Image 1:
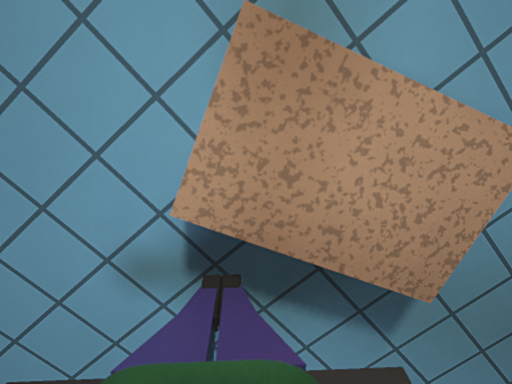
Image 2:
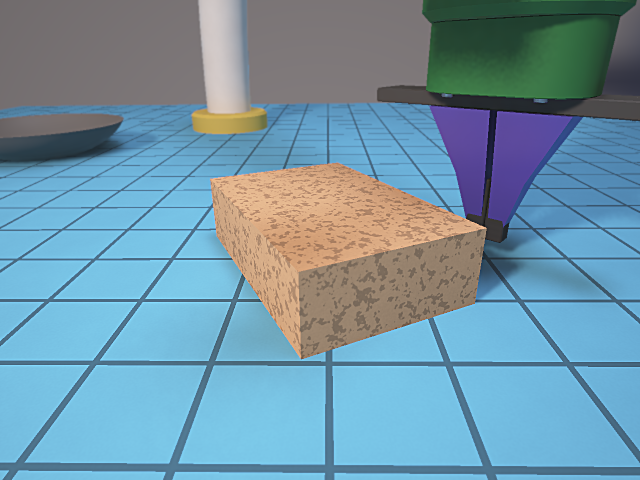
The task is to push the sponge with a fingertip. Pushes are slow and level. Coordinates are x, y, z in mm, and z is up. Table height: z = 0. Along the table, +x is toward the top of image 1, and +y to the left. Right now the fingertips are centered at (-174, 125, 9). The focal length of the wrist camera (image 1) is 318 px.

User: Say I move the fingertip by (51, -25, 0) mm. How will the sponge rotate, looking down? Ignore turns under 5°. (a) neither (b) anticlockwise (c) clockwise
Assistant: c

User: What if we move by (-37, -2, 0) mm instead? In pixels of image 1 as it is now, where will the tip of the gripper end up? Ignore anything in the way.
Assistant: (228, 345)
